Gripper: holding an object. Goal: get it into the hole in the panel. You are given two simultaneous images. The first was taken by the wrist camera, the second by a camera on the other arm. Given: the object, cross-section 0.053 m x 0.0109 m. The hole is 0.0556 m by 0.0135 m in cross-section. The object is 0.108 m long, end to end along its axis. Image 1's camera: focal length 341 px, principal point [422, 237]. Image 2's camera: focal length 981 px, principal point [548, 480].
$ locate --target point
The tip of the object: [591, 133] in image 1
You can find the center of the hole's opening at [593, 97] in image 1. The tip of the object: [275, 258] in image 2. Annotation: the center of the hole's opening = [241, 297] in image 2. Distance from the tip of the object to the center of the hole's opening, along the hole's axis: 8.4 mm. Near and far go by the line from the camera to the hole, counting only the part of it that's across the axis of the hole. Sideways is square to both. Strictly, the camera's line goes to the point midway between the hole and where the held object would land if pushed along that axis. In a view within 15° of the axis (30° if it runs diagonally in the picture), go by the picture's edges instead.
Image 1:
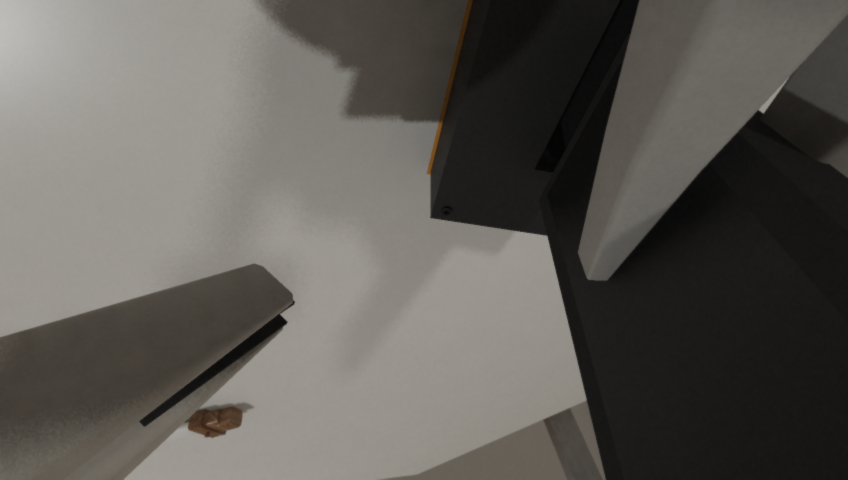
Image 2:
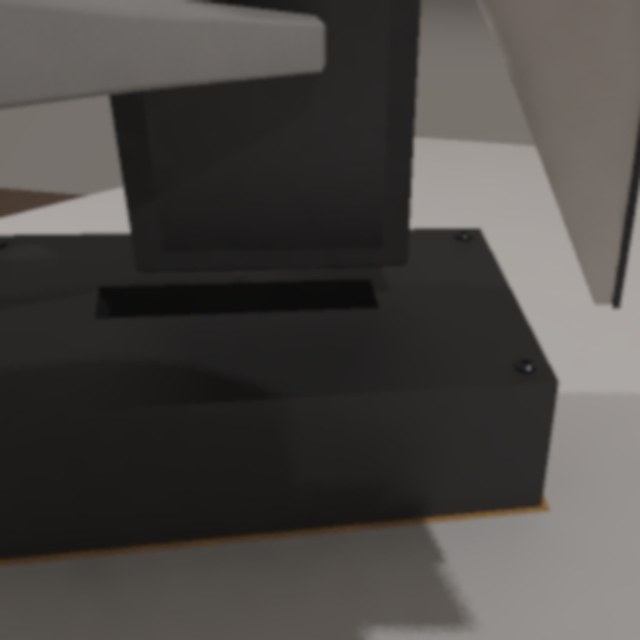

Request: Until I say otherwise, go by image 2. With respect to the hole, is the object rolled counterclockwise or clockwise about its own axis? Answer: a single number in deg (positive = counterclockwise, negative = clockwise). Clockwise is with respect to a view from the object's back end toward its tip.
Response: +1
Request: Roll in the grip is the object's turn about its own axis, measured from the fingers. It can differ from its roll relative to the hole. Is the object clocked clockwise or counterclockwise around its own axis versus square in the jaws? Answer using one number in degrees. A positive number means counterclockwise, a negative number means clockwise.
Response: -8
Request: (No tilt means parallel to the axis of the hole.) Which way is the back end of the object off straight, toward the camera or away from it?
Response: Toward the camera, by 3°.
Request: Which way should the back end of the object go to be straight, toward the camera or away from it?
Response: Away from the camera, by 3°.
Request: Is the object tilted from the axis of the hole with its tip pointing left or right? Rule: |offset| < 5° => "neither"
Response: neither
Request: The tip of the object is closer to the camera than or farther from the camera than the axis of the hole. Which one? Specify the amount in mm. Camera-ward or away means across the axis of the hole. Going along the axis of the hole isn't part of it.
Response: farther, 0.7 mm
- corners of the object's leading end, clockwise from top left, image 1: [628, 38], [661, 45], [565, 200], [542, 196]
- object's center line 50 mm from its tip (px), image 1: [657, 262]
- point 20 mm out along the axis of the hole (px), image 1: [619, 130]
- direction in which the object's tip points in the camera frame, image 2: [-0.14, 0.74, 0.66]
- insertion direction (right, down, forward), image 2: [-0.11, 0.78, 0.62]
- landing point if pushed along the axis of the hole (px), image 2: [277, 295]
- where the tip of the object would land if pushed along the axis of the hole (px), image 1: [582, 120]
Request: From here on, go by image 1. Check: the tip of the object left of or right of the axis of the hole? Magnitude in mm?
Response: left, 5.9 mm
